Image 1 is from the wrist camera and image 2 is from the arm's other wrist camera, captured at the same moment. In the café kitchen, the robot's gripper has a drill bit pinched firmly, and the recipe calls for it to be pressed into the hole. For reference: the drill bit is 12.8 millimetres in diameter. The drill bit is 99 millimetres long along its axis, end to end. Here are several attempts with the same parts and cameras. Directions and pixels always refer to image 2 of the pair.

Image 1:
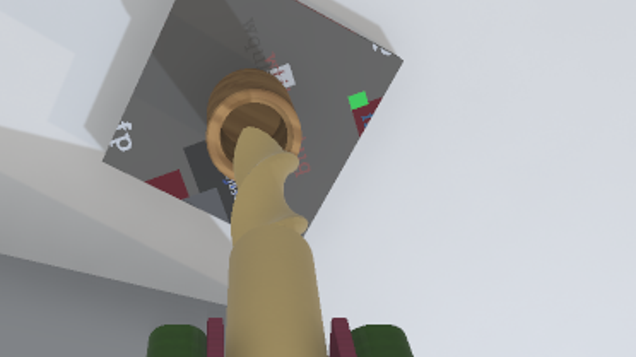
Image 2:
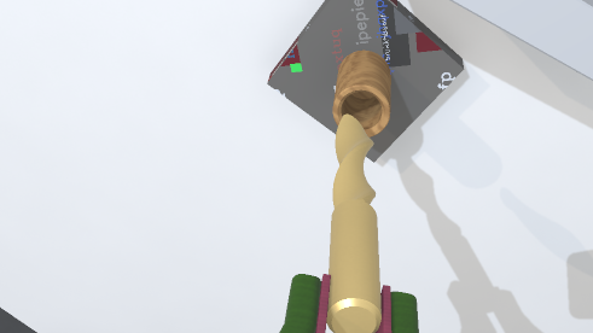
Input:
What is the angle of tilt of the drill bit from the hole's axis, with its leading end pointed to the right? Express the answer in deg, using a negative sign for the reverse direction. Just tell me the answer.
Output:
-2.4
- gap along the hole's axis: 12.3 mm

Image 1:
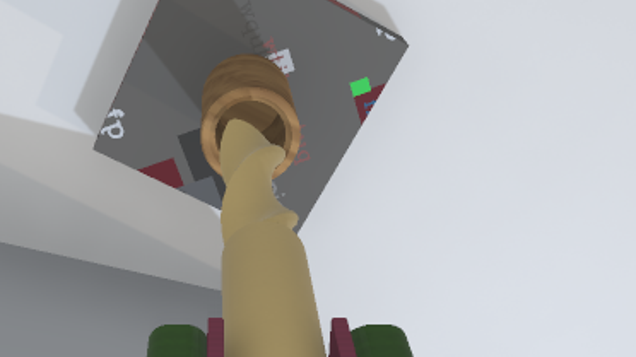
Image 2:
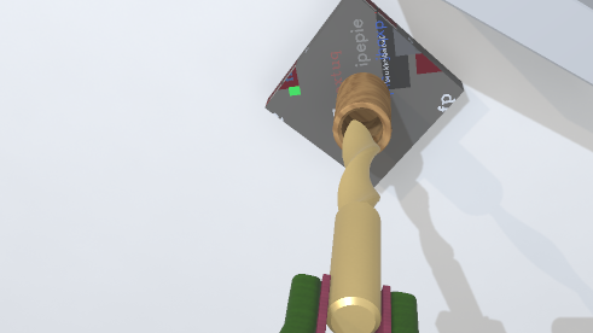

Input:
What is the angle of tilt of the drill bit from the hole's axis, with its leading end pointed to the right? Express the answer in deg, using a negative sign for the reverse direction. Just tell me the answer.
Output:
0.0
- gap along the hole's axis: 3.5 mm

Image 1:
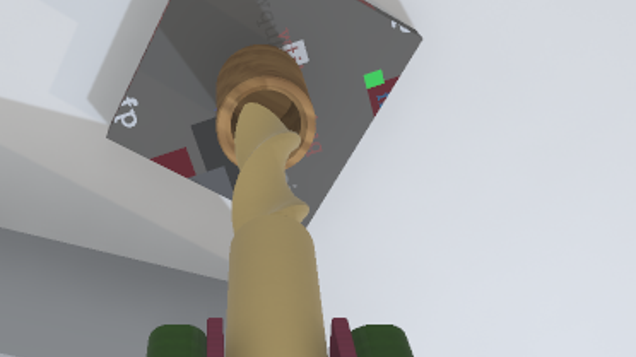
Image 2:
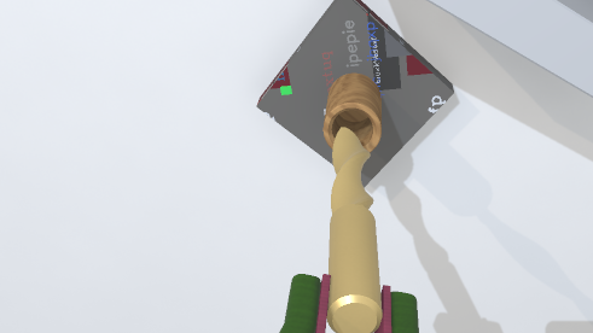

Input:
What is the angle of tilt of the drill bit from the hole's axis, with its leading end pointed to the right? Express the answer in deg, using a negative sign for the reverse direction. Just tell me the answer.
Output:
-2.2
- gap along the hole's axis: 5.4 mm

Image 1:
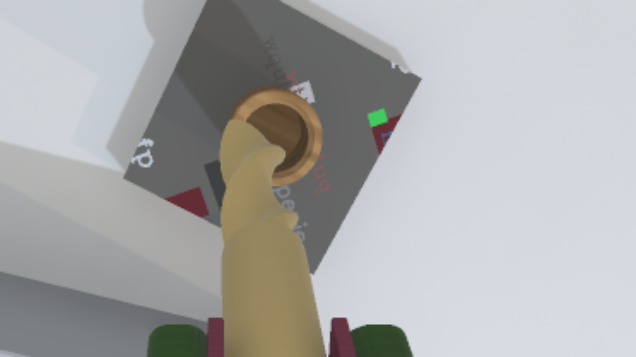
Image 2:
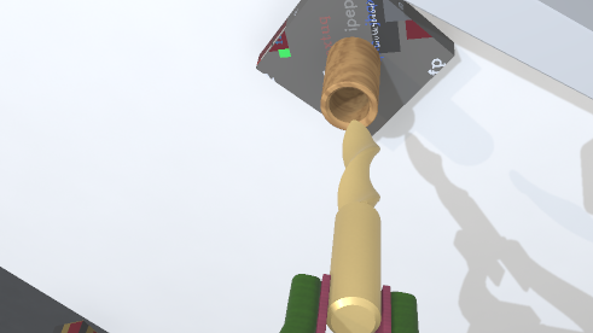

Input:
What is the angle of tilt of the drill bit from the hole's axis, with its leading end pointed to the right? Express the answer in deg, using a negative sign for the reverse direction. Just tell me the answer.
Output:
-0.6
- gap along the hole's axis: 13.6 mm
